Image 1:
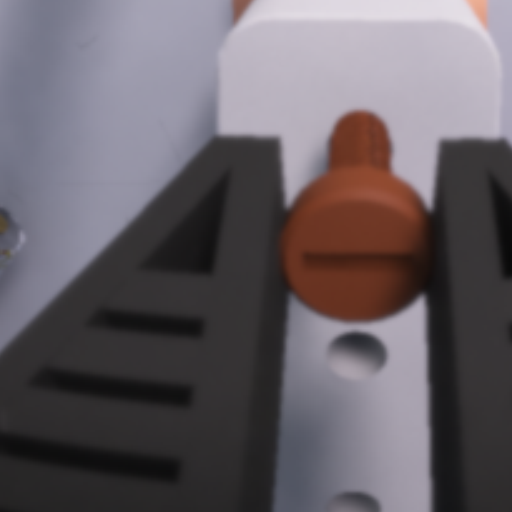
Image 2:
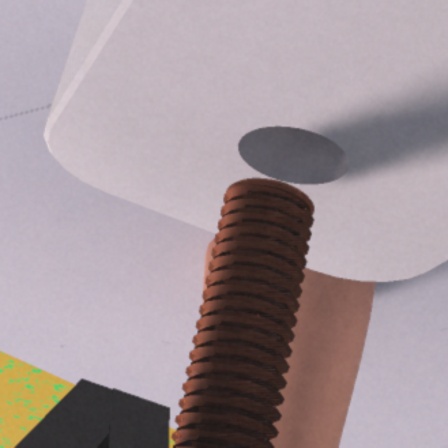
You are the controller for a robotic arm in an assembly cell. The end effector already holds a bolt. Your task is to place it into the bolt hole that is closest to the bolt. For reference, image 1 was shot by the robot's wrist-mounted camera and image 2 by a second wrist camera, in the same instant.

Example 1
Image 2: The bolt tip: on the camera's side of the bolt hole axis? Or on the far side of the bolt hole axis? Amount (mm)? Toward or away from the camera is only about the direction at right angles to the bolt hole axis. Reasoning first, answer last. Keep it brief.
Image 2: leading end at [270, 199], bolt hole at [293, 156]
Image 1: leading end at [360, 135], bolt hole at [359, 151]
Let g be the gap along the axis, d the offset away from image 2's camera, and s the offset to the right in image 2
s ≈ -0.9 mm
In image 2 it looks 3.0 mm out along the axis: 0.87 g + 0.49 d = 3.0
In image 1 it looks -1.6 mm out along the axis: 0.35 g - 0.88 d + 0.33 s = -1.6
Solving: g = 2.1 mm, d = 2.3 mm
Answer: far side, 2.3 mm
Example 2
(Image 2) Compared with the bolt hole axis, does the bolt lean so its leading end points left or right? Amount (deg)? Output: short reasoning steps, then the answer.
Leading end at [270, 199]
10 mm back along its center line: [241, 347]
If it were straight, that would be at [241, 347]
The difference has a component of 0.0 px left
At about 16.98 px/mm, that's 0.0 / 16.98 = 0.0 mm
Its tail end leans asin(0.0 / 10) = 0° that way
Answer: 0°
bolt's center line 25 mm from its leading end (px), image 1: [358, 245]
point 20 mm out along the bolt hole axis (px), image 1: [357, 233]
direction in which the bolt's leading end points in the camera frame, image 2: [0.22, -0.80, 0.55]
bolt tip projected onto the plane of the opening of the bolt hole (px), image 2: [275, 170]
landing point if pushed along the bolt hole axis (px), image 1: [360, 128]
